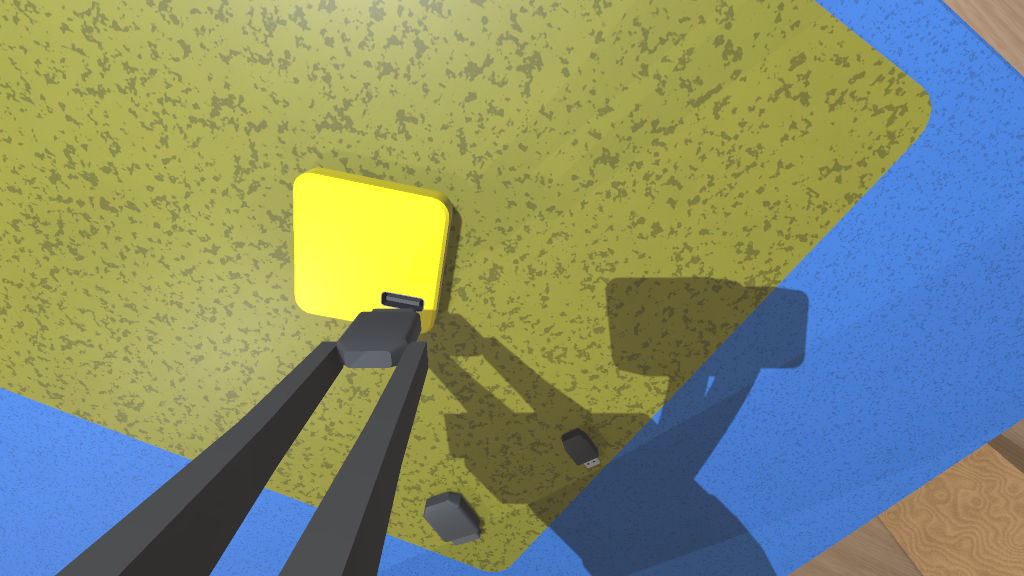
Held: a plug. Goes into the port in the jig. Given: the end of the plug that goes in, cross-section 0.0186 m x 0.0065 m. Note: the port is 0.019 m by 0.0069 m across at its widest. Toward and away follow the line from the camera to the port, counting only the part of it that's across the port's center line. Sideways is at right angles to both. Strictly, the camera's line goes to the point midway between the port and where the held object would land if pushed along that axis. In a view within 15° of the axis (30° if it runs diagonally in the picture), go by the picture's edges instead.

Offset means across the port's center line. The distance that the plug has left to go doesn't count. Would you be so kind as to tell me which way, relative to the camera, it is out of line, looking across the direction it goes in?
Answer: Toward the camera
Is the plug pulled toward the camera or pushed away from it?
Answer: pulled
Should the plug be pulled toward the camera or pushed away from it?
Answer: pushed
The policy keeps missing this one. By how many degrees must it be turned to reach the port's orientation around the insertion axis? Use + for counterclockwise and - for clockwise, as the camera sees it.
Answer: -12°
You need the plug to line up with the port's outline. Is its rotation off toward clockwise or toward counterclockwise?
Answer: It's off toward counterclockwise.
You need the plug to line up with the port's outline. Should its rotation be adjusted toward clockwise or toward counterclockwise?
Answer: It should be adjusted toward clockwise.
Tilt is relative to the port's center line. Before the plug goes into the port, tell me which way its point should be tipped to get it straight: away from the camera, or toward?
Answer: Toward
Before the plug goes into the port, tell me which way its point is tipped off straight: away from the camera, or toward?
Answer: Away
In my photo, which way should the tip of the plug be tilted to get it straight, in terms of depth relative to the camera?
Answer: Toward the camera
